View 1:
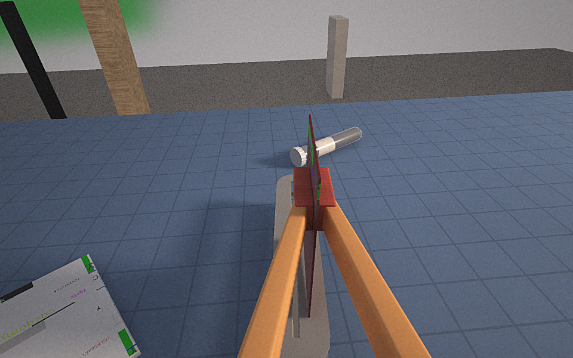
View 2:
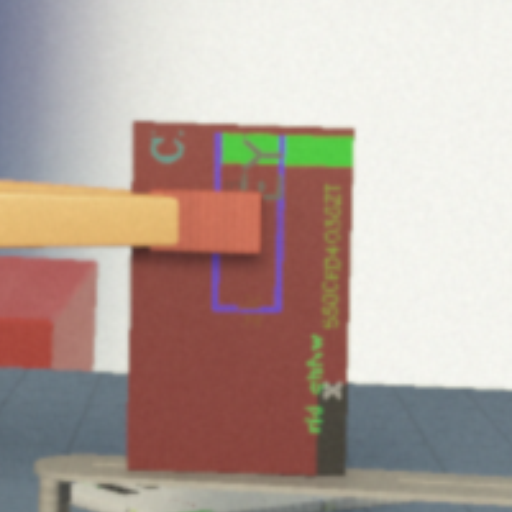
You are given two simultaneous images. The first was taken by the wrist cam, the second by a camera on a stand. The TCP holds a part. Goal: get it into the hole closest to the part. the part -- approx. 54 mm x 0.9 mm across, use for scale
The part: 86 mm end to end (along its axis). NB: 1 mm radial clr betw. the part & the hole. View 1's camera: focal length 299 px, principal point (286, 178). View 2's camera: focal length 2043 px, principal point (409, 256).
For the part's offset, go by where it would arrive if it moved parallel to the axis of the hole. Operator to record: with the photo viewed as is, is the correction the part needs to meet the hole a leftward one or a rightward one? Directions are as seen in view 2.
Leftward

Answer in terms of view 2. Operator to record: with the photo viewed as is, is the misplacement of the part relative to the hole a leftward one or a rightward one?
Rightward

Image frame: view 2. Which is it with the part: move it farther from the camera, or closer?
Move it farther from the camera, 7.2 mm.

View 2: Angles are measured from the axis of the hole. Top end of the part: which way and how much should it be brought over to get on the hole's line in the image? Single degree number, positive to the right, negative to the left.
2°

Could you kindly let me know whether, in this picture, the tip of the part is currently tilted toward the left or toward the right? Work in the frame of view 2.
The tip is tilted toward the right.
